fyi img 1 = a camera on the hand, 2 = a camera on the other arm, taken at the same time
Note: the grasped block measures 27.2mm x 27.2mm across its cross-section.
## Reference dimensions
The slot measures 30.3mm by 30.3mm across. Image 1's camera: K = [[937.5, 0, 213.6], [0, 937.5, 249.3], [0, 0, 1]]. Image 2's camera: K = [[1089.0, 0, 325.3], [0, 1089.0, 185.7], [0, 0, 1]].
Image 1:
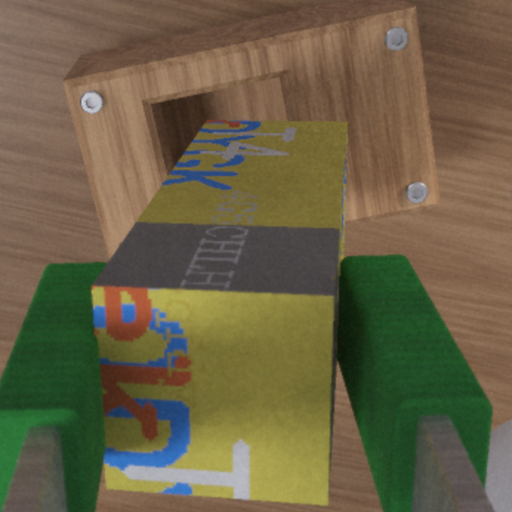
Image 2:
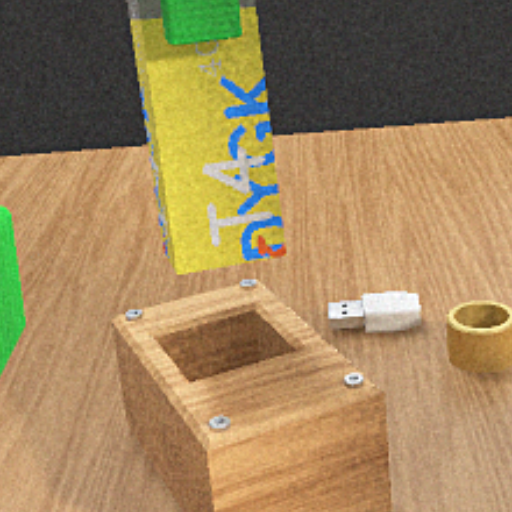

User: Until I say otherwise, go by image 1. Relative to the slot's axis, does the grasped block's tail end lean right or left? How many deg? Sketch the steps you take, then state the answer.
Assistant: Tip at (276, 188)
50 mm back along its center line: (246, 287)
If it were straight, that would be at (303, 288)
The difference has a component of 55.8 px left
At about 6.77 px/mm, that's 55.8 / 6.77 = 8.2 mm
Its tail end leans asin(8.2 / 50) = 9° that way, so its tip points right
So: 9° left
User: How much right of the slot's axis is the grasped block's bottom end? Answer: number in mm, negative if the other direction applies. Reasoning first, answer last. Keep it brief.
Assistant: Tip at (276, 188), slot at (231, 156)
Gap along the axis ≈ 28.3 mm
Pushed straight in, it lands at (266, 151)
Its miss has a component of 36.0 px right
Scale that way ≈ 4.44 px/mm
Offset = 36.0 / 4.44 = 8.1 mm
So: 8.1
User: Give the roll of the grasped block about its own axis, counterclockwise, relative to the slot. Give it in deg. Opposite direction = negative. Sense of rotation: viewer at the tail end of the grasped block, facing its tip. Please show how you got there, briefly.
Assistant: Across its tip, its midline runs from (208, 186) to (346, 190)
Matched to the slot, that would run from (210, 198) to (345, 178)
So it's rolled about 10° clockwise
So: -10
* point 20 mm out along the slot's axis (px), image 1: (234, 182)
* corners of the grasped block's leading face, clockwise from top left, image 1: (207, 119), (348, 121), (344, 254), (210, 250)
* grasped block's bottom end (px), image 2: (223, 253)
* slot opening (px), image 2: (224, 339)
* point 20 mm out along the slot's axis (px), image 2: (216, 272)
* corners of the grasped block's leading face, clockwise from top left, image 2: (163, 252), (263, 235), (286, 255), (177, 275)
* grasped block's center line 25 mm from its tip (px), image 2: (210, 157)
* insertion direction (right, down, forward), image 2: [0.07, 0.94, 0.34]
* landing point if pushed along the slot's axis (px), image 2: (234, 352)
